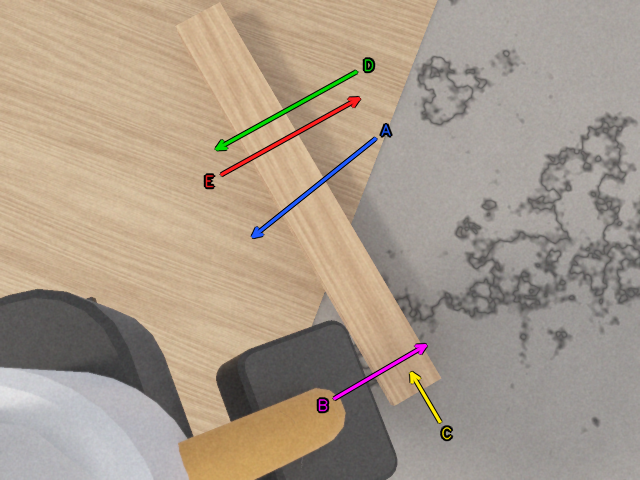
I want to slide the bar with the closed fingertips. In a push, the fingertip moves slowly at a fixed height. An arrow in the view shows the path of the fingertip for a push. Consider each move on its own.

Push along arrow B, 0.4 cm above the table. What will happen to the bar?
It slides, and turns counterclockwise by about 15° (seen from above).

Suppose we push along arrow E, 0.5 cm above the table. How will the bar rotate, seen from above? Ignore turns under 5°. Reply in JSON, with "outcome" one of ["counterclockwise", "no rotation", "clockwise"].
{"outcome": "clockwise"}
